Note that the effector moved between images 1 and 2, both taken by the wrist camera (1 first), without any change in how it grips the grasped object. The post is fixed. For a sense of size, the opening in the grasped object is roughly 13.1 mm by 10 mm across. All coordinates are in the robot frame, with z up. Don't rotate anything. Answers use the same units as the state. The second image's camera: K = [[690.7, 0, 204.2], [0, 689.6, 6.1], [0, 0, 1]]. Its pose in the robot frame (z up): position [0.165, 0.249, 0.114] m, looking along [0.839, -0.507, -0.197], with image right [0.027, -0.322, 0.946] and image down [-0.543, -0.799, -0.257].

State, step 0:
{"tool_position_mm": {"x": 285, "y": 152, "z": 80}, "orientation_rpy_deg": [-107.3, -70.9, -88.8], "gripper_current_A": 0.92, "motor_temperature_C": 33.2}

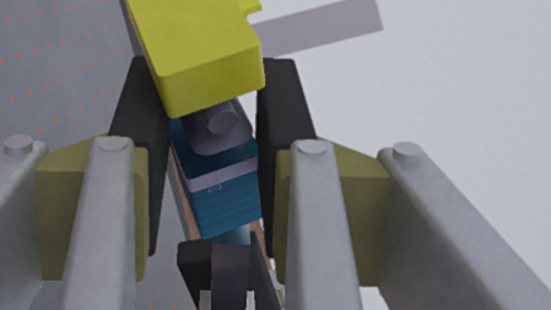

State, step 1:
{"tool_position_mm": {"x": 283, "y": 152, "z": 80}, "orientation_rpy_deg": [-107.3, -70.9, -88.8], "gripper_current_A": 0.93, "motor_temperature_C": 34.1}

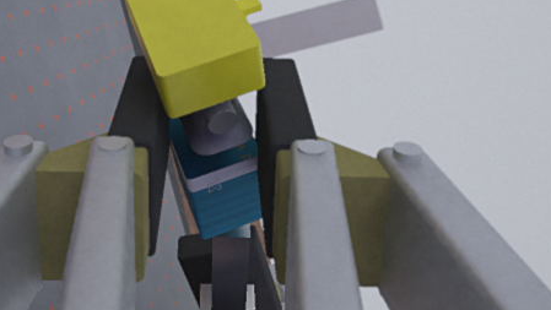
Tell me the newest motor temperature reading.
34.1 C
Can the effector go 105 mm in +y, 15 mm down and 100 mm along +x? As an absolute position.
{"x": 383, "y": 257, "z": 65}
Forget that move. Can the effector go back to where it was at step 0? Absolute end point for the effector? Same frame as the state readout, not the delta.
{"x": 285, "y": 152, "z": 80}
